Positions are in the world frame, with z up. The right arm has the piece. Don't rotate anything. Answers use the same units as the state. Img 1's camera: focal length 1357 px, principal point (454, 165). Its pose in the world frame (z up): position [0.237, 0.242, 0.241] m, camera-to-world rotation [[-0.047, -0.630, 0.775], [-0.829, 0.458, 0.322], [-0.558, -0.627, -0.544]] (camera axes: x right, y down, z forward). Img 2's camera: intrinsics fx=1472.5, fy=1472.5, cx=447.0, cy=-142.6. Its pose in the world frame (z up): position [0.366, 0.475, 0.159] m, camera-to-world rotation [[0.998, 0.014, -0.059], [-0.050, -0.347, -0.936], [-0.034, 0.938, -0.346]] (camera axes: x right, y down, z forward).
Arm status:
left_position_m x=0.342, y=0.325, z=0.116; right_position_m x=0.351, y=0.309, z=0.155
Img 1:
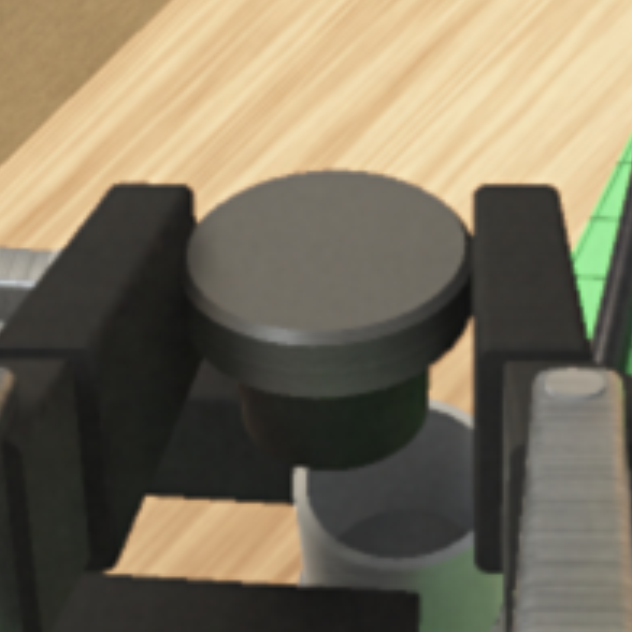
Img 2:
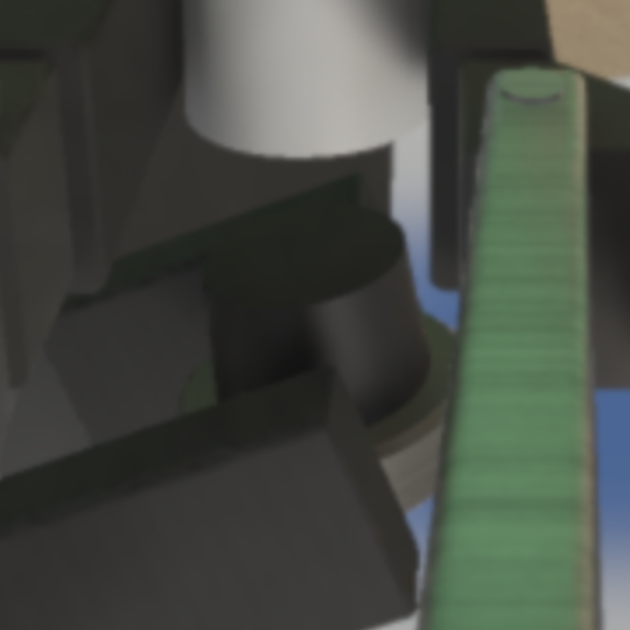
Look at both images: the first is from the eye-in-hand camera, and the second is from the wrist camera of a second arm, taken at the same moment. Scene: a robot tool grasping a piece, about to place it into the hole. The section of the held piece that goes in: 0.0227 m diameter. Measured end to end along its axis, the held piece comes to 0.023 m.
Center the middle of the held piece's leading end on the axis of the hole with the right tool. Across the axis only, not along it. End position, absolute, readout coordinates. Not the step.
x=0.351, y=0.303, z=0.151
